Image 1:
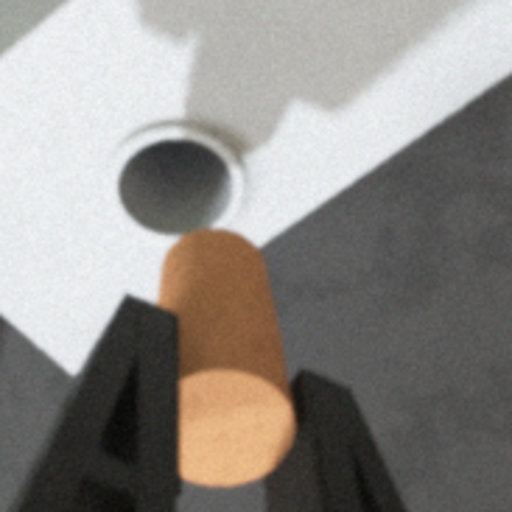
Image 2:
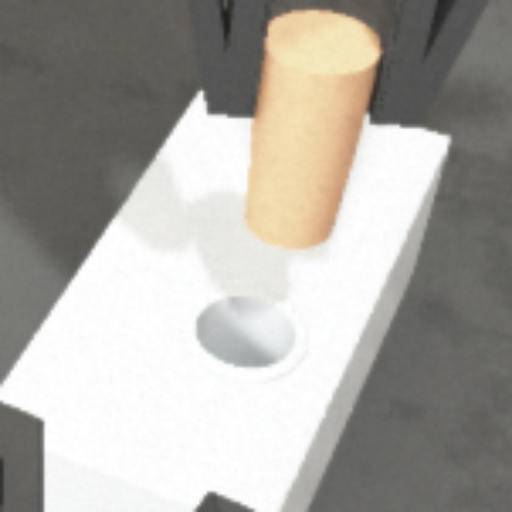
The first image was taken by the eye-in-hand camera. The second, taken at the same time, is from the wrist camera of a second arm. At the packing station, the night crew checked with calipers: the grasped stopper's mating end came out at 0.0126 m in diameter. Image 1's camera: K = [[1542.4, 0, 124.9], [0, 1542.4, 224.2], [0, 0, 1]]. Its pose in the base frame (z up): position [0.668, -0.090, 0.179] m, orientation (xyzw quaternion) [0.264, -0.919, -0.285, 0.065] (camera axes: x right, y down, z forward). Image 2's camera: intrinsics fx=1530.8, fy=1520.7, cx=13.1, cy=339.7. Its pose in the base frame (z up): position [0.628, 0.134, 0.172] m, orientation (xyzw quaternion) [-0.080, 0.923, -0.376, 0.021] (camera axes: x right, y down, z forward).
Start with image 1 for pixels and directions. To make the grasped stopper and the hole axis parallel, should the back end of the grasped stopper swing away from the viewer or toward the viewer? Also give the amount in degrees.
2 deg away
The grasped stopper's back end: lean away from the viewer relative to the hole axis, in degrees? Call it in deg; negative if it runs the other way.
-2
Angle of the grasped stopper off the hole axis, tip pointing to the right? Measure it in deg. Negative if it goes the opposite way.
-1
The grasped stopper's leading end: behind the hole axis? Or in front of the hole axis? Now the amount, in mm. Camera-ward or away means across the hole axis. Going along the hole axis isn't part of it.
0.7 mm in front
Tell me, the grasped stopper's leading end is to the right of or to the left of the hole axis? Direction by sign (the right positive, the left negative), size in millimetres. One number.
4.0
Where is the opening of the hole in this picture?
[175, 188]
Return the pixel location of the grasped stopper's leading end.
[213, 272]
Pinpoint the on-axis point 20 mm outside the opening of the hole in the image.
[174, 292]
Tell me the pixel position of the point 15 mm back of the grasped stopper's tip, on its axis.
[217, 357]
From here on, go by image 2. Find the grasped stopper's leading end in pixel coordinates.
[289, 221]
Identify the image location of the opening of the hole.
[245, 331]
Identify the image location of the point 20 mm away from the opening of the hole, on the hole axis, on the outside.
[266, 216]
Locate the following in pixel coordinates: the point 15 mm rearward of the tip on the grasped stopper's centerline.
[307, 121]
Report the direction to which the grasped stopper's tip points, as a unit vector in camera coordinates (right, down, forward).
[-0.02, 0.73, 0.69]
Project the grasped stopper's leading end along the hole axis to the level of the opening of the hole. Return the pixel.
[269, 320]
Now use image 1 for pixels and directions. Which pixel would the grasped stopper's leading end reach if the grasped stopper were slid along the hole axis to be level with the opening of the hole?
[210, 183]
